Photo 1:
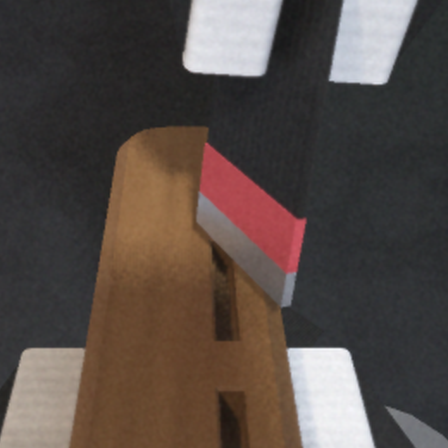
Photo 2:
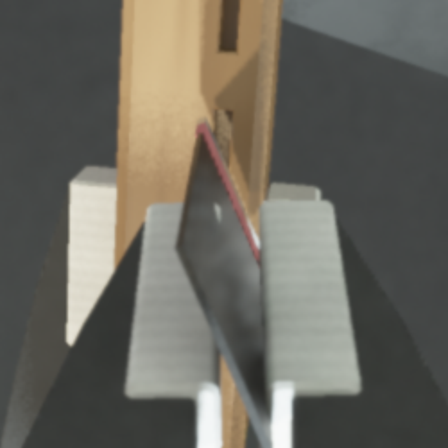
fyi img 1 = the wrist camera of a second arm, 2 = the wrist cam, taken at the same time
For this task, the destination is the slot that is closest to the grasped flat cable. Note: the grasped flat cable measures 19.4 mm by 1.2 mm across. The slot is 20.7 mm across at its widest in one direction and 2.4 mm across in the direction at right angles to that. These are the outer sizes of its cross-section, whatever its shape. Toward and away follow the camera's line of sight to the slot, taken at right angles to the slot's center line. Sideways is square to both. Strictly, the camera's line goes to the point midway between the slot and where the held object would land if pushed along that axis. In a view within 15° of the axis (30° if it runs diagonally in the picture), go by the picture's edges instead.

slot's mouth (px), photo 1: (224, 284)
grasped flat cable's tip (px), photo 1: (239, 260)
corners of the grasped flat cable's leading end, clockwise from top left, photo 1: (196, 221), (204, 220), (290, 305), (280, 307)
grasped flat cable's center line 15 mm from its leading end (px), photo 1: (258, 133)
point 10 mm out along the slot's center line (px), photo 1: (226, 204)
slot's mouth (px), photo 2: (218, 184)
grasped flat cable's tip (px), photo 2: (229, 183)
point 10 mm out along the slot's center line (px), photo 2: (210, 205)
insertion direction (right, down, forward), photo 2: [0.10, -0.24, 0.96]
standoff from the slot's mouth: 3 mm
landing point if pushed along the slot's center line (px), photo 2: (231, 178)
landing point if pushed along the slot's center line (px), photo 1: (239, 280)

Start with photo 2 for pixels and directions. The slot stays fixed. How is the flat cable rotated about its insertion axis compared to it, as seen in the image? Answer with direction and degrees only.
counterclockwise 26.0 degrees

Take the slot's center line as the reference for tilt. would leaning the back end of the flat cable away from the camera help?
yes

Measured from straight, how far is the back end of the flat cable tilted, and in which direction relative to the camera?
2.3°, toward the camera

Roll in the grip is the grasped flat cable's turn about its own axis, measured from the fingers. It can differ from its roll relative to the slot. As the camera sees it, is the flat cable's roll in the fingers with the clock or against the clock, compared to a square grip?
against the clock

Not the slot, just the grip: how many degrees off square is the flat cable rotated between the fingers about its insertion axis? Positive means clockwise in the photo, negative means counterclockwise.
-21.0°

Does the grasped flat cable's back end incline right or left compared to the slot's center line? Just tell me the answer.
right

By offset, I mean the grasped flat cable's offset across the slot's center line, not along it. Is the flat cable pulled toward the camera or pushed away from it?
pulled
